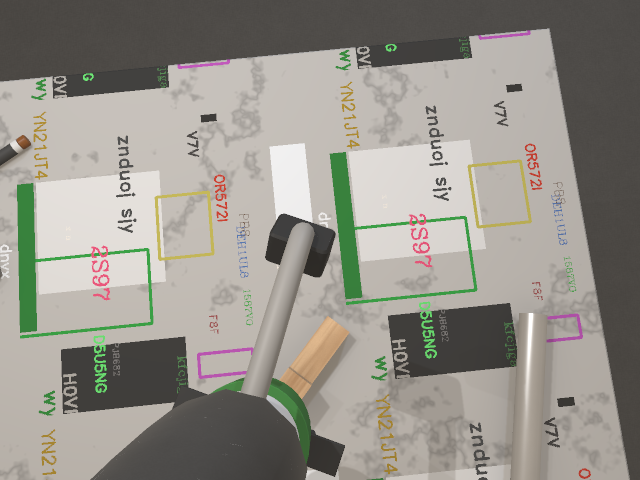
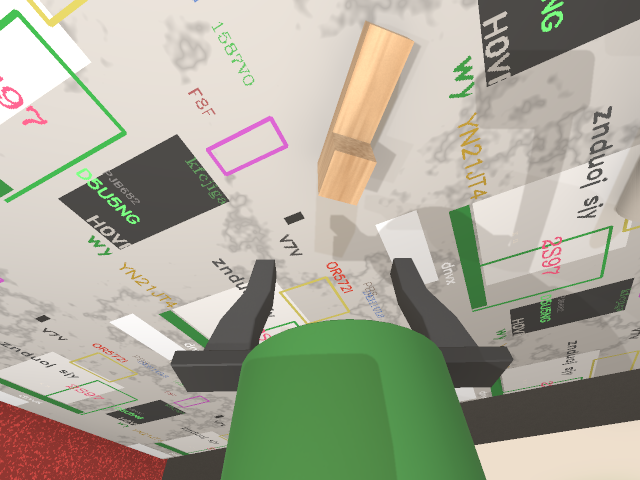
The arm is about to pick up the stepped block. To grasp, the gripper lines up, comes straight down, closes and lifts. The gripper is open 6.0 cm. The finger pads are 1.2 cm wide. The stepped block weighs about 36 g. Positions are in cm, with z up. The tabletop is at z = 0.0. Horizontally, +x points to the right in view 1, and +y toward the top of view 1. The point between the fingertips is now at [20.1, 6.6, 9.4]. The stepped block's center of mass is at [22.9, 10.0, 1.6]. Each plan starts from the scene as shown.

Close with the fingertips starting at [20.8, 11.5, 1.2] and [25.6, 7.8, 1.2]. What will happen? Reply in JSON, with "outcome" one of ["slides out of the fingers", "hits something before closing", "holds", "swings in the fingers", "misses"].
{"outcome": "holds"}

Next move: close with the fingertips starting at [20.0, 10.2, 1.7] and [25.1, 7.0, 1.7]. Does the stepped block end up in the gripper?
Yes.

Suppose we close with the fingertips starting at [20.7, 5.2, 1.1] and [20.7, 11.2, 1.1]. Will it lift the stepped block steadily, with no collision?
No.
